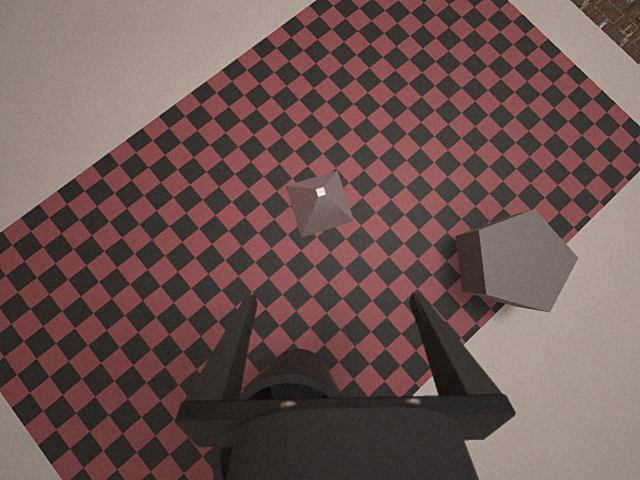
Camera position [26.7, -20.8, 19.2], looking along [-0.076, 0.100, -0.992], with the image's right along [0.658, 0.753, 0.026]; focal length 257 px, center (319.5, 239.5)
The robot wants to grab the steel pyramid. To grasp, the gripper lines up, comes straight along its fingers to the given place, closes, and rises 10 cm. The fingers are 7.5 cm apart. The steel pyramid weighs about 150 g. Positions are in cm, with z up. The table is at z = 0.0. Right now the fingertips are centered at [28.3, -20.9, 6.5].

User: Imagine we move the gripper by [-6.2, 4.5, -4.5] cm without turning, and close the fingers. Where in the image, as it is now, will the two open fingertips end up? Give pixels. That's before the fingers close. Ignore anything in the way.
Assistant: [264, 179] and [372, 179]

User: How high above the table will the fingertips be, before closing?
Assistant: 2.0 cm

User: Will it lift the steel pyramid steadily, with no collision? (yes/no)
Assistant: no

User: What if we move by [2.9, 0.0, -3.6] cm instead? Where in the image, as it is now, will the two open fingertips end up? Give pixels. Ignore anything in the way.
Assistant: [300, 329] and [420, 327]

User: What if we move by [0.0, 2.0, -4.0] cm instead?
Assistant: [294, 271] and [409, 270]

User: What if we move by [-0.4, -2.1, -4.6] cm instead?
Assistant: [243, 308] and [357, 307]
